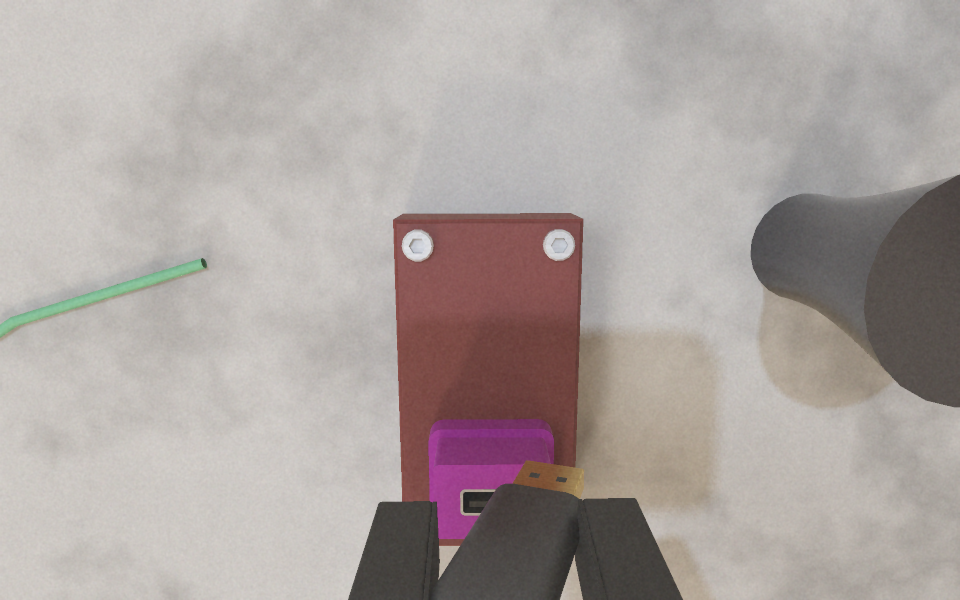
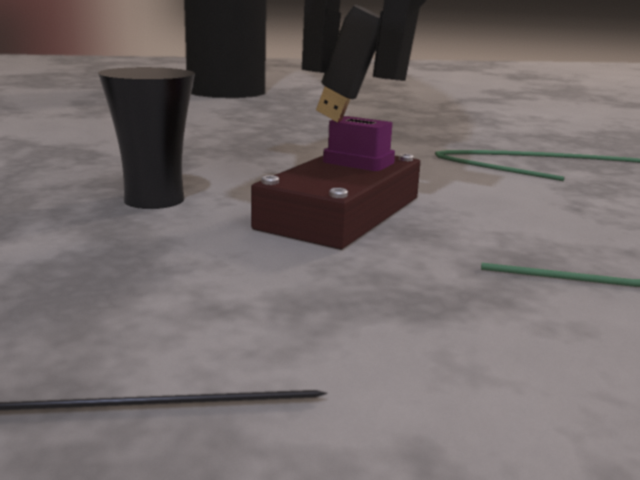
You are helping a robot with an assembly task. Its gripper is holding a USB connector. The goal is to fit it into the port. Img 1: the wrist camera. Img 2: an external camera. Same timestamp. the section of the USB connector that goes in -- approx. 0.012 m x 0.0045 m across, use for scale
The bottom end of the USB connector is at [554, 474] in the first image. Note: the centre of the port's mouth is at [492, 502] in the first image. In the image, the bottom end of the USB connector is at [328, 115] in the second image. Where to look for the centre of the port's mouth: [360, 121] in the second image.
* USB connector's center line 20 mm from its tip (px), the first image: [527, 529]
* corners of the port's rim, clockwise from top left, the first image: [463, 491], [522, 491], [522, 512], [463, 512]
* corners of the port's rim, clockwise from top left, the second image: [346, 120], [350, 119], [375, 122], [371, 124]

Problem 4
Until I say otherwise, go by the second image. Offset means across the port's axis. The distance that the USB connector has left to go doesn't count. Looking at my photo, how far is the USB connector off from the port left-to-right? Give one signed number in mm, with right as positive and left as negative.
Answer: -14 mm

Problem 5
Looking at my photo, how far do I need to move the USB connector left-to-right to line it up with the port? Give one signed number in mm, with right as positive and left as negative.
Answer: +14 mm
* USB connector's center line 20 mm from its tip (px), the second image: [344, 73]

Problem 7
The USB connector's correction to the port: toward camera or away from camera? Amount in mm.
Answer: Away from camera, 1 mm.

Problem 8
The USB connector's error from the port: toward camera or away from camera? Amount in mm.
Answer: Toward camera, 1 mm.
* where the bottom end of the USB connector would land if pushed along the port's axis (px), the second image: [328, 120]
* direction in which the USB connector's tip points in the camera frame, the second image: [-0.34, 0.81, 0.47]

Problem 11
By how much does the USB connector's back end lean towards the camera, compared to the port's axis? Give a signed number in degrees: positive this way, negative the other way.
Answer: 8
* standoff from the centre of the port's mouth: 0.002 m
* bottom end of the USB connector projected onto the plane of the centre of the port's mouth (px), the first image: [553, 468]

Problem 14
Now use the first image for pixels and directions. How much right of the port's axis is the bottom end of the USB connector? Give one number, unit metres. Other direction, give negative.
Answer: 0.013

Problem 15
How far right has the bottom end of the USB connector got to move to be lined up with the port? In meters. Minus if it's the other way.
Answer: -0.013

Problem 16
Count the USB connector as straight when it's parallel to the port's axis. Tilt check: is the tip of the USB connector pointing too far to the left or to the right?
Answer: right

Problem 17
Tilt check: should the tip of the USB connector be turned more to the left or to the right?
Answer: left
